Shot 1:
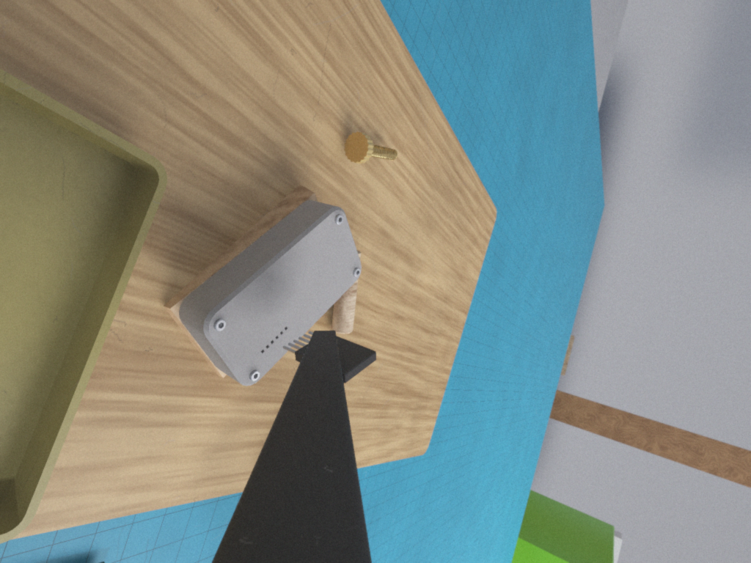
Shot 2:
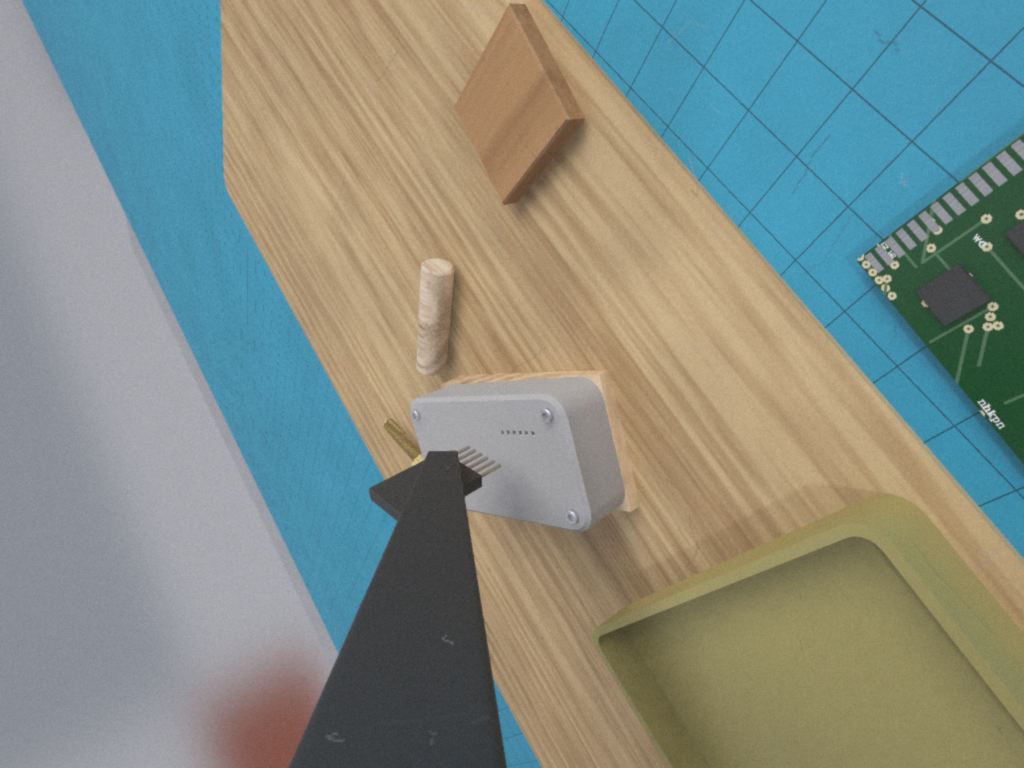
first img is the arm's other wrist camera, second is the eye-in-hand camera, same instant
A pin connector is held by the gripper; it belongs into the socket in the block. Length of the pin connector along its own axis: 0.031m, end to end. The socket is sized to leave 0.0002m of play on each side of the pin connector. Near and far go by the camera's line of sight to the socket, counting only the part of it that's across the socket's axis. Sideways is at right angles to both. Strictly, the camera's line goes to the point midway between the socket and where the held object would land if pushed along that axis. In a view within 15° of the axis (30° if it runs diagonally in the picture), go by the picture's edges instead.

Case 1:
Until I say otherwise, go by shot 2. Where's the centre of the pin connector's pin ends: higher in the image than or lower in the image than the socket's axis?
lower
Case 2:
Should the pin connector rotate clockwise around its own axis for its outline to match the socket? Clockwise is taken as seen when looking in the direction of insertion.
no
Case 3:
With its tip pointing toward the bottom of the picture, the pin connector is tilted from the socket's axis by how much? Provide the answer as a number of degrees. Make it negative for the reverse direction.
-1
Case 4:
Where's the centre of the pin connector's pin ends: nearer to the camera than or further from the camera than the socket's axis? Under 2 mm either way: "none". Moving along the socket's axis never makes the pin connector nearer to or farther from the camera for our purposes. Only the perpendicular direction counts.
further
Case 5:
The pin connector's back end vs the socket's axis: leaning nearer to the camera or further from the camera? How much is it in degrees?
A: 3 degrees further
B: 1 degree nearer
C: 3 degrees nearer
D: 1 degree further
A
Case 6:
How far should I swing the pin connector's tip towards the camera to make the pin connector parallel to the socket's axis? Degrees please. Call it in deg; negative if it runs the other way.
-3
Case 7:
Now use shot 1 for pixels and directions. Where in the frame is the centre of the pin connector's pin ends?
[296, 339]
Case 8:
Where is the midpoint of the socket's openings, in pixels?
[274, 339]
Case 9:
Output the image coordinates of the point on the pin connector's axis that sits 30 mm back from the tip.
[358, 365]
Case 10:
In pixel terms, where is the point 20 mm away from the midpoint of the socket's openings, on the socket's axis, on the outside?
[310, 359]
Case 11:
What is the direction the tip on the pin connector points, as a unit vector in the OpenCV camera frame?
[-0.79, -0.22, 0.57]
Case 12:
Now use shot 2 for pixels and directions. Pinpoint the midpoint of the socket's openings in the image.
[517, 433]
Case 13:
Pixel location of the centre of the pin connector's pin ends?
[484, 455]
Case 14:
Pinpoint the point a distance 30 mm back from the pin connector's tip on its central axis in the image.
[391, 506]
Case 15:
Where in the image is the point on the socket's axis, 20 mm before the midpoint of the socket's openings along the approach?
[462, 460]
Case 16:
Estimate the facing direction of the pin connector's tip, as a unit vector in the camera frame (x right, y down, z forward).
[0.72, -0.34, 0.60]
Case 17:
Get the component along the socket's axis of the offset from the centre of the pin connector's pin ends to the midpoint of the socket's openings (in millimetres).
10.7 mm
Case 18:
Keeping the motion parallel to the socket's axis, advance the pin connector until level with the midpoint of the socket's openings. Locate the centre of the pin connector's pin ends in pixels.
[512, 441]
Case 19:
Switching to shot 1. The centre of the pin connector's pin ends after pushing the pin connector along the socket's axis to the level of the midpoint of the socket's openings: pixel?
[277, 329]
